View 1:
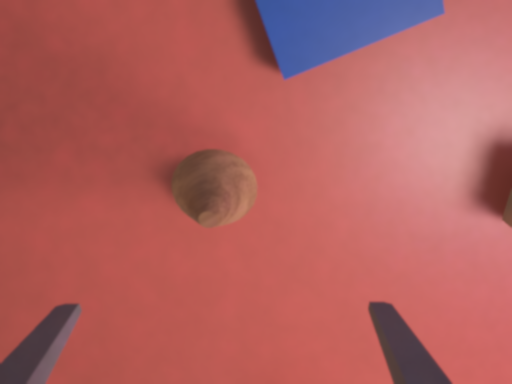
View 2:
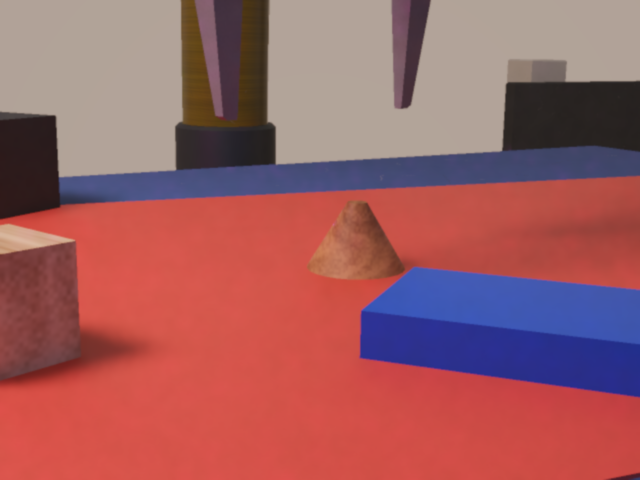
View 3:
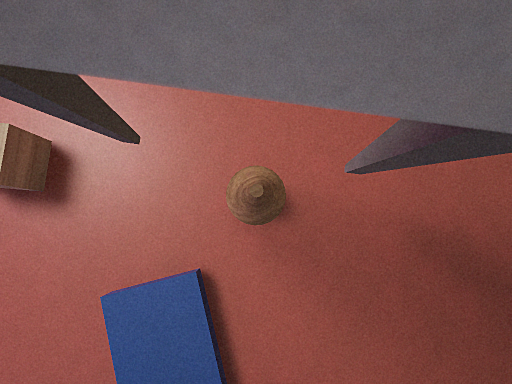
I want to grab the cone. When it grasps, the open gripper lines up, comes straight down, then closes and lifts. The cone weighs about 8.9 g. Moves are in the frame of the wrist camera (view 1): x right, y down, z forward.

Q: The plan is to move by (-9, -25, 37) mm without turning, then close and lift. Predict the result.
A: It slips out of the fingers as they lift.

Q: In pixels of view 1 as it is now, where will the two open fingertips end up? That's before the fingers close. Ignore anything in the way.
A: (102, 222) and (320, 221)

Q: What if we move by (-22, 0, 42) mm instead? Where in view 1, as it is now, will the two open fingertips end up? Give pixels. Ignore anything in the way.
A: (79, 276) and (290, 275)

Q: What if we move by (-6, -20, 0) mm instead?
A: (62, 246) and (349, 244)

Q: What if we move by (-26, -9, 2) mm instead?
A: (5, 279) and (289, 277)
